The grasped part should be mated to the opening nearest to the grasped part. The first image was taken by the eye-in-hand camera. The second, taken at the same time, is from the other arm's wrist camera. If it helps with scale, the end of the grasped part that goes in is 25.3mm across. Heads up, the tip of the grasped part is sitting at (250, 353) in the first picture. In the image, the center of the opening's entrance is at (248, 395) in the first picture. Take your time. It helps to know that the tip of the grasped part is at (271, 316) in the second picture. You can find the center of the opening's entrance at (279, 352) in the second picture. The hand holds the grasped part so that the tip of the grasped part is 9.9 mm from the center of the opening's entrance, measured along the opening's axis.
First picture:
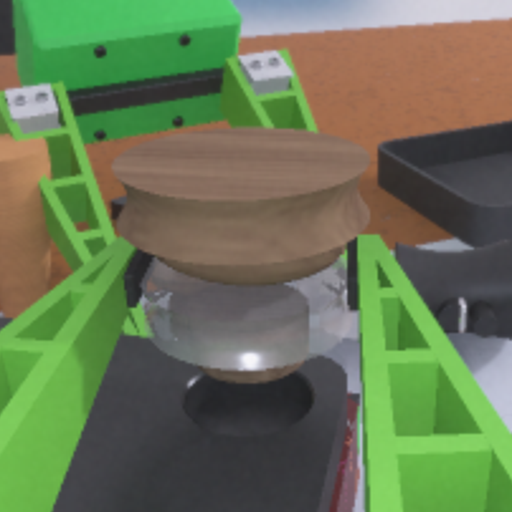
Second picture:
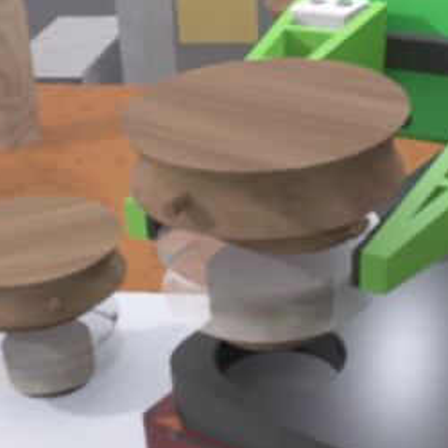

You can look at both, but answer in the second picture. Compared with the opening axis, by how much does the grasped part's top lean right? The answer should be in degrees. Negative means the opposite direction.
-1
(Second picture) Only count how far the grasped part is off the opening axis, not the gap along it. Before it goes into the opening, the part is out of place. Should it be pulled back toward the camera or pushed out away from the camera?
Pushed out
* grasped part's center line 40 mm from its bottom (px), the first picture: (241, 177)
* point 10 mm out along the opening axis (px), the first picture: (245, 358)
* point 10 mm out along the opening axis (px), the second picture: (279, 312)
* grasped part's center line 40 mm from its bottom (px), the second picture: (263, 129)
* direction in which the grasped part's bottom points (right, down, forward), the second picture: [0.08, 0.76, 0.64]
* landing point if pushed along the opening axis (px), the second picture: (272, 356)
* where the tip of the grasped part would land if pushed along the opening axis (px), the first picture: (252, 391)
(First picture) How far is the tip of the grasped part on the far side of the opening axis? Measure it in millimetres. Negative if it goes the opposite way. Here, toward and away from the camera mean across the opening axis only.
+1.7
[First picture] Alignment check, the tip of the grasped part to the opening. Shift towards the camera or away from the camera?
towards
